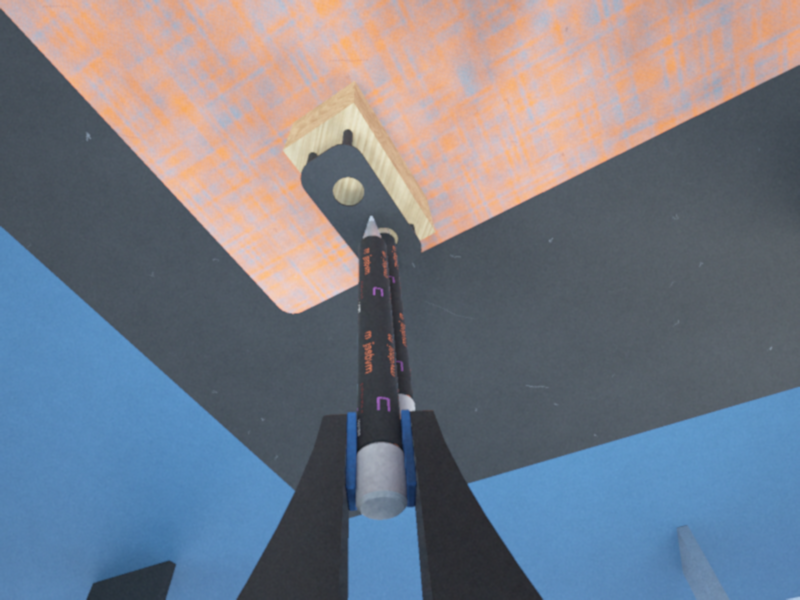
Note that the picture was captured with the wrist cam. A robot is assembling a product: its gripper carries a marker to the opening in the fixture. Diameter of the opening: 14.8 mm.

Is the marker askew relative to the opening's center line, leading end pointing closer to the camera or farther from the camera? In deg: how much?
0°
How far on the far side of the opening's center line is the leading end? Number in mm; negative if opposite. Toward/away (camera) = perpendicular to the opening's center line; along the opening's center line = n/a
12
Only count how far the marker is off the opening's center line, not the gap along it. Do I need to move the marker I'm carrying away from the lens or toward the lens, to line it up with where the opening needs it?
I need to move it toward the lens.
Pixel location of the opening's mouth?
(348, 192)
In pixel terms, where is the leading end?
(371, 216)
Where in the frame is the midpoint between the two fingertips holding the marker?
(378, 422)
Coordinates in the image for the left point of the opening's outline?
(332, 192)
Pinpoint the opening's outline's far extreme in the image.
(348, 206)
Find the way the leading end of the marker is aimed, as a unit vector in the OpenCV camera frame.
[-0.06, -0.60, 0.80]
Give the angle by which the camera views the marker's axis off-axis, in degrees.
27
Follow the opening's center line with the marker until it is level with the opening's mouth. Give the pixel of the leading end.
(371, 214)
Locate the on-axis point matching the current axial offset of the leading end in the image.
(348, 194)
